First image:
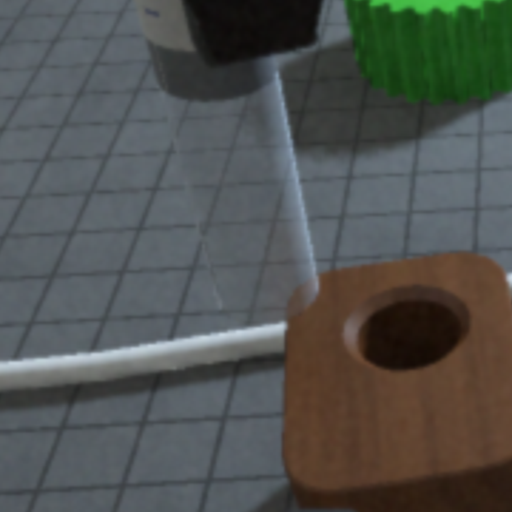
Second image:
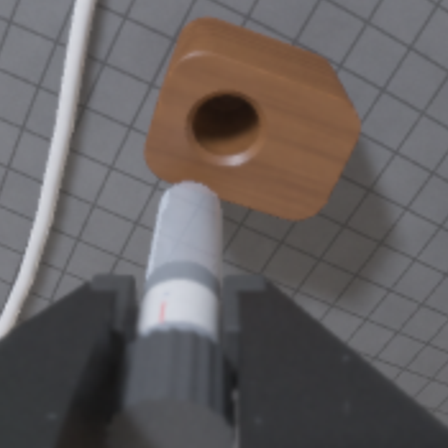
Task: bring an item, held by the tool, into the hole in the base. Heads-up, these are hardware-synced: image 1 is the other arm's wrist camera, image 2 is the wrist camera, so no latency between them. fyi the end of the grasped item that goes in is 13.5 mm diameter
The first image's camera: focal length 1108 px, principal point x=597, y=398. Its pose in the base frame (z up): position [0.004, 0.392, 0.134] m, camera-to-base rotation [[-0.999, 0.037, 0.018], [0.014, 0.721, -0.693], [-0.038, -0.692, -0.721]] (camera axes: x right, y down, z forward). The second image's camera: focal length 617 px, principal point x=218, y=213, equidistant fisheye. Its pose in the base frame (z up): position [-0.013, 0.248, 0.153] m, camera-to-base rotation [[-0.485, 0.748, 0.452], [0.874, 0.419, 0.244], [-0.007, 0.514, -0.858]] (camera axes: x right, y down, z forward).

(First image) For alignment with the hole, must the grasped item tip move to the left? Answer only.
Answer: no
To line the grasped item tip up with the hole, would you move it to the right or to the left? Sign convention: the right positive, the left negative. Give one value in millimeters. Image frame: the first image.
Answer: 17
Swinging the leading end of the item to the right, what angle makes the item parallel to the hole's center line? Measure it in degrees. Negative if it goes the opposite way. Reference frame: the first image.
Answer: 4
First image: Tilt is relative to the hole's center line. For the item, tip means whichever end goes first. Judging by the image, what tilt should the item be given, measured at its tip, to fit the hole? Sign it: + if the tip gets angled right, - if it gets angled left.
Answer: 4°
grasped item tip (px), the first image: x=269, y=297
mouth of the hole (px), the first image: x=407, y=326
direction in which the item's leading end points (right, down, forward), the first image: [-0.03, 0.71, 0.70]
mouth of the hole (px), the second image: x=226, y=128
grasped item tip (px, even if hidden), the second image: x=190, y=207
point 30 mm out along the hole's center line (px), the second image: x=227, y=195
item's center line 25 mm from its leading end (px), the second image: x=185, y=267
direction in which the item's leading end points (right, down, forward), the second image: [0.00, -0.45, 0.89]
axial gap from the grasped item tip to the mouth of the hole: 7 mm
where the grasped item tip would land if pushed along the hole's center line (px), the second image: x=191, y=192
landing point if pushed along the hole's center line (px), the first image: x=282, y=335
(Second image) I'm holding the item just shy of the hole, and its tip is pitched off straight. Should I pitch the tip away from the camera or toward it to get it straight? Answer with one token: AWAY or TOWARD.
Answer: TOWARD
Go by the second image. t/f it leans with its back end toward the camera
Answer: true
